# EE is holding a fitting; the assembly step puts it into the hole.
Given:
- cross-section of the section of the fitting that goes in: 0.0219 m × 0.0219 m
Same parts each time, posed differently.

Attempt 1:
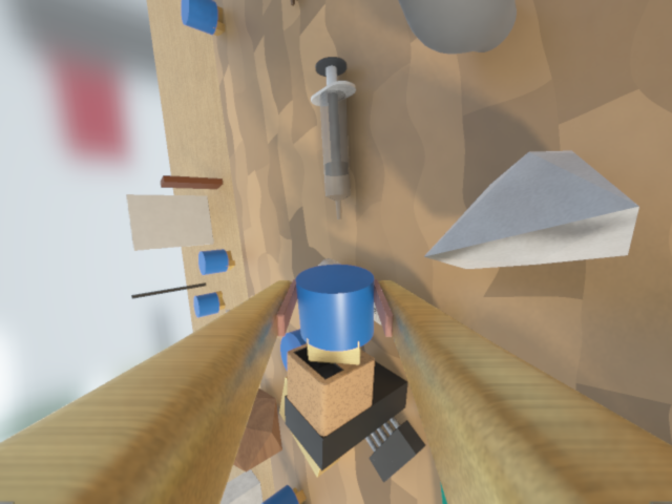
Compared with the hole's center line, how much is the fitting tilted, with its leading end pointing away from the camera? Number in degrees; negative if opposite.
8
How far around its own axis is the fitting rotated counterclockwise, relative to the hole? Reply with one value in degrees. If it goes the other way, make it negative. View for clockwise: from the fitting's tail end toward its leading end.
41

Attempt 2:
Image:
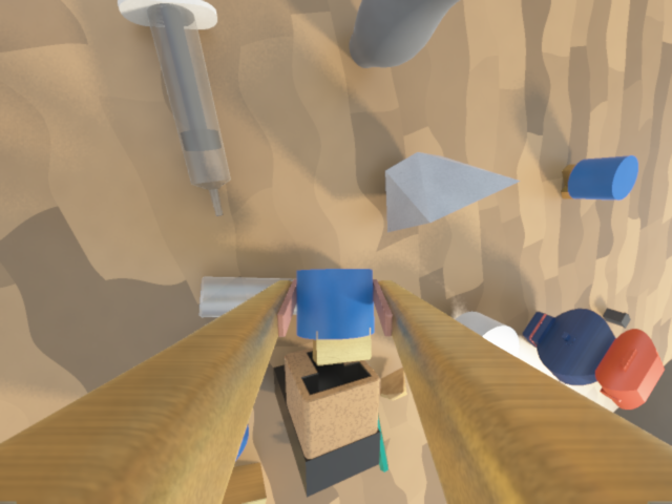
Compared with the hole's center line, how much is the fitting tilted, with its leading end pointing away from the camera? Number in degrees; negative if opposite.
-19
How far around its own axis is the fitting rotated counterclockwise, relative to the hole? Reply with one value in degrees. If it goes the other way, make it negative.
-6
